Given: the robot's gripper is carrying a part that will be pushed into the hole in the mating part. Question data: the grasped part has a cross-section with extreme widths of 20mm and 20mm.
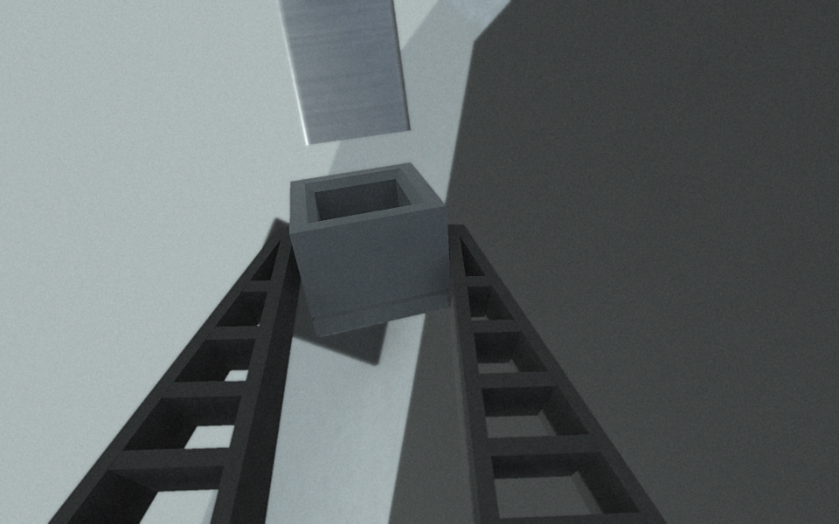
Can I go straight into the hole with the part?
Not yet. Swing the part's back end 13° toward the camera, pivoting on its leading end. Roll it 7° counterclockwise, as seen from its back end. Move the part 1.9 mm left and 5.9 mm away from the camera. Then slide it straight in.

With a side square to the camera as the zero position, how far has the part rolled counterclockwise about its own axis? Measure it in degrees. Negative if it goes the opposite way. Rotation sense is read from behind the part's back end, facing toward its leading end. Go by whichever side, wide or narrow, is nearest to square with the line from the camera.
-2
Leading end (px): x=360, y=136
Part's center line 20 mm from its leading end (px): x=341, y=29
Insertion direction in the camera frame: [0.08, 0.85, 0.52]
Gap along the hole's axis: 14.1 mm
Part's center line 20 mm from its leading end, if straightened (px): x=343, y=27
